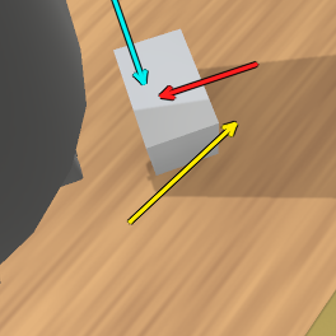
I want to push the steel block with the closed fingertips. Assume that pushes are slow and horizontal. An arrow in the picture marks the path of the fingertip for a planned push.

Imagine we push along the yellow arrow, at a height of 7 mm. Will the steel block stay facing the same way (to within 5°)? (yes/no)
no
